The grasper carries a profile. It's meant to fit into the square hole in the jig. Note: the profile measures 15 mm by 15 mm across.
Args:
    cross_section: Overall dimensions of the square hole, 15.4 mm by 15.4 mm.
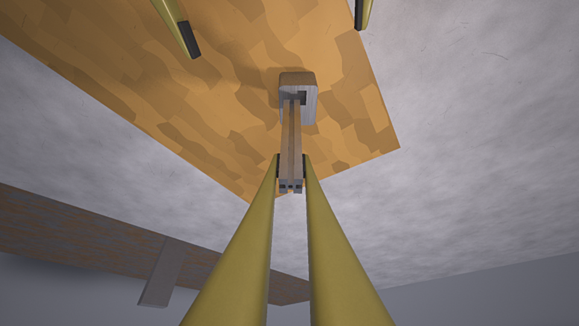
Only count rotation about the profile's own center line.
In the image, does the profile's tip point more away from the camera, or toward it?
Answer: Away

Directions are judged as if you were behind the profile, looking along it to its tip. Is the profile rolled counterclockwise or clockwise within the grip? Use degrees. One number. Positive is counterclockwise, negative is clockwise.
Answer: 0

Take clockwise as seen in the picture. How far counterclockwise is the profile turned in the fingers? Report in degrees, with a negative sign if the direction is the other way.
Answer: 0

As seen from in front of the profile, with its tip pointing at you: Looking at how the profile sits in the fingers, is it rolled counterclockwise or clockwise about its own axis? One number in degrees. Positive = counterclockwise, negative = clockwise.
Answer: 0
